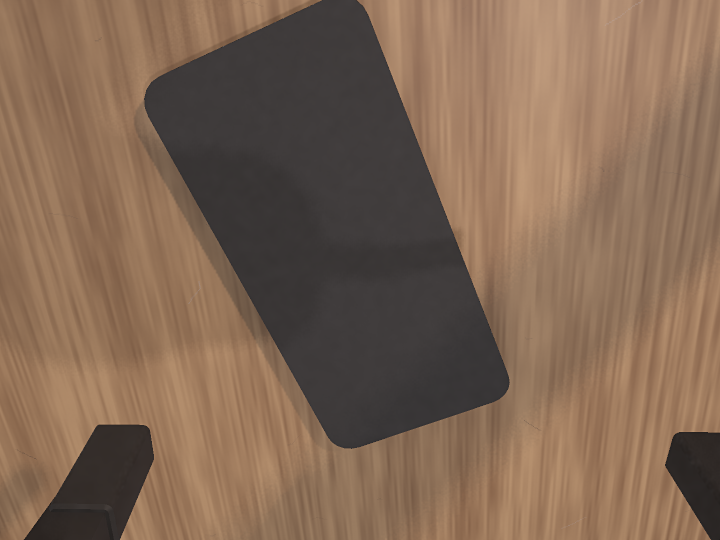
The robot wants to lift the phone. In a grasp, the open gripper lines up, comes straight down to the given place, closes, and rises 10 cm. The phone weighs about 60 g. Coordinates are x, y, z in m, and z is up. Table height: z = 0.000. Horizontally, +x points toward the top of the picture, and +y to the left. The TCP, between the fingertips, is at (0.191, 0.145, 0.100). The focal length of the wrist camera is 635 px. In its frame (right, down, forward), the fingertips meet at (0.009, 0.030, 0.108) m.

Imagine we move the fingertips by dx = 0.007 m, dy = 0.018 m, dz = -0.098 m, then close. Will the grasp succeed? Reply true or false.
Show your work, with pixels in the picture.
Open fingertips: (185, 211) and (472, 215)
Their height above the table: 0.002 m
Way in: clear.
The fingers overlap it by 0.006 m from their tips.
Width at the pads: 0.074 m
Once gripped, the pads press on it about 25° from head-on.
Weight: about 60 g
Center of mass: (345, 253), 0.013 m horizontally from the middle of where it's gripped
The pads can hold that.
Answer: true

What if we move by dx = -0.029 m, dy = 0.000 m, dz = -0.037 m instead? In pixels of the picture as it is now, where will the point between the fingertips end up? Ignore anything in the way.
(395, 434)

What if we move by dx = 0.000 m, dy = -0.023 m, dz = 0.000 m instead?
(545, 445)

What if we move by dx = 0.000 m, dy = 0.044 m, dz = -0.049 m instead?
(211, 309)

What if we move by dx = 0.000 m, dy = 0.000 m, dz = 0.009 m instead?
(415, 483)

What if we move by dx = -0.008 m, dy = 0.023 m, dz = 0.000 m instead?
(279, 482)
